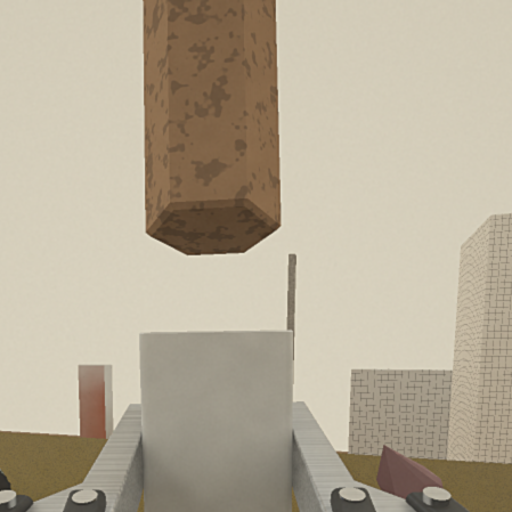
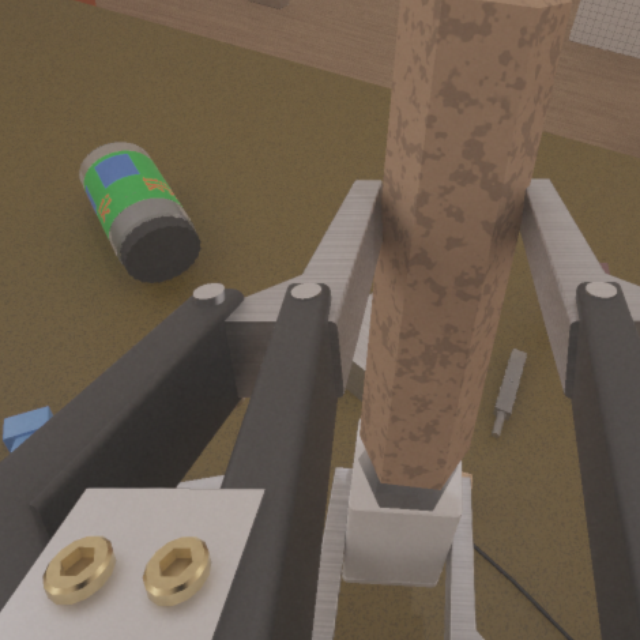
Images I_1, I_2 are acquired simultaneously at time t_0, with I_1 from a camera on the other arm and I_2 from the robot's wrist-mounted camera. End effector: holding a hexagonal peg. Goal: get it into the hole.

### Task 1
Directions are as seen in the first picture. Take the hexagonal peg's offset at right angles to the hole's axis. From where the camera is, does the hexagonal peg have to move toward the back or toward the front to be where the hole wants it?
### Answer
back
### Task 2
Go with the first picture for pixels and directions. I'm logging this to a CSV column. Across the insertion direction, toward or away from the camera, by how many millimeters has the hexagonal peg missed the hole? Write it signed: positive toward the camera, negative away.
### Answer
7
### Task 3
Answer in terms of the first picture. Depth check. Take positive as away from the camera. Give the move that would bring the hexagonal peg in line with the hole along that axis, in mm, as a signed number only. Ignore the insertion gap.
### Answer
+7
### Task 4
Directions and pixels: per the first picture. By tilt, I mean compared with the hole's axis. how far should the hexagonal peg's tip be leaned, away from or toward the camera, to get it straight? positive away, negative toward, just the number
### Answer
+9°
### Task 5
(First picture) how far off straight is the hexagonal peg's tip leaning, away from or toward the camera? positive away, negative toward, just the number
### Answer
-9°
